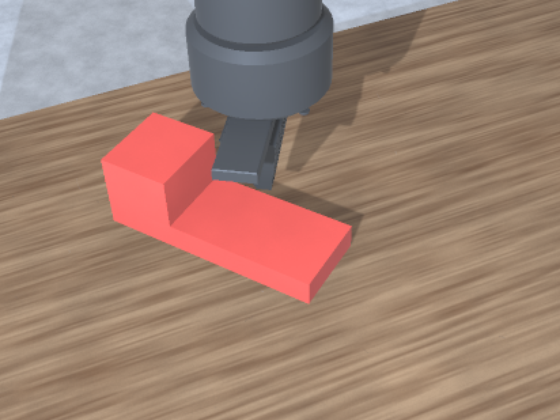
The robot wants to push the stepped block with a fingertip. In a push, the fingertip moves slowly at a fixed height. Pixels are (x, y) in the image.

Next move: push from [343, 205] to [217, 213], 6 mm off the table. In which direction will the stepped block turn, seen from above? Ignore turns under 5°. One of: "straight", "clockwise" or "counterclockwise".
clockwise
